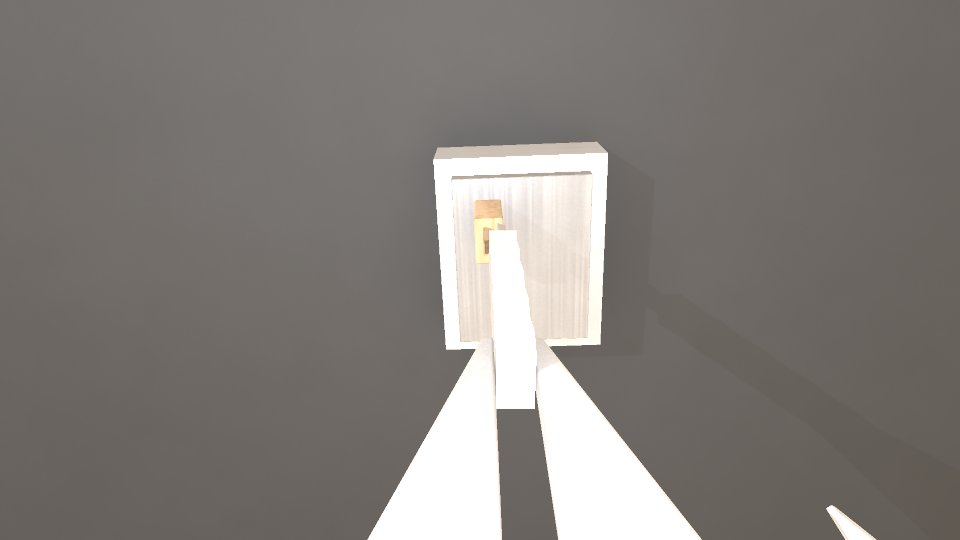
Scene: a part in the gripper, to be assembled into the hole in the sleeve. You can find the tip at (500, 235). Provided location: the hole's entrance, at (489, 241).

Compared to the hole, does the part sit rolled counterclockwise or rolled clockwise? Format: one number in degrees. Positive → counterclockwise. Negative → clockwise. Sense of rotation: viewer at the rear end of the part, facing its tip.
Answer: -2
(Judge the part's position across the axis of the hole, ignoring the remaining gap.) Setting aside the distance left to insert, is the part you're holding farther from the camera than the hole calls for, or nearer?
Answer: Nearer
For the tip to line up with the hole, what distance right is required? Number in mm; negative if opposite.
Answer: -3.9
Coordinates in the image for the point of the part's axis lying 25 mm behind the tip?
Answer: (503, 263)
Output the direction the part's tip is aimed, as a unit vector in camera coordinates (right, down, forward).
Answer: [0.00, -0.37, 0.93]
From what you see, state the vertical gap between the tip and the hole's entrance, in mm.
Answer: 3.1
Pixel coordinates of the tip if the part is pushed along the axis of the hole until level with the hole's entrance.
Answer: (500, 232)
